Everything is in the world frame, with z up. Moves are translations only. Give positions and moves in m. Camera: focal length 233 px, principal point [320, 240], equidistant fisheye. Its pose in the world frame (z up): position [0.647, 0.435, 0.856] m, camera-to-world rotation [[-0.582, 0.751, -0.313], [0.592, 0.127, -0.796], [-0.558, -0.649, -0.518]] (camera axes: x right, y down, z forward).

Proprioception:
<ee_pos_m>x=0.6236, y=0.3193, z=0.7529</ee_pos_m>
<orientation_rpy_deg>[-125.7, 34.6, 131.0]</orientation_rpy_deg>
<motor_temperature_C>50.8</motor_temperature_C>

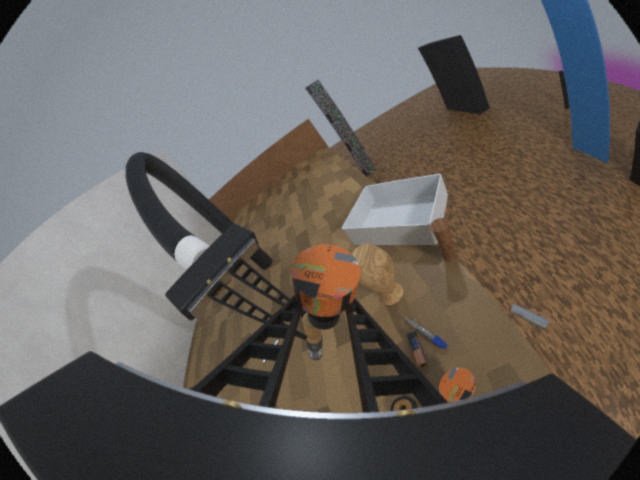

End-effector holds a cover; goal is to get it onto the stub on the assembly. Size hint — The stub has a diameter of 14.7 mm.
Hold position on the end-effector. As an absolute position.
x=0.6236, y=0.3193, z=0.7529
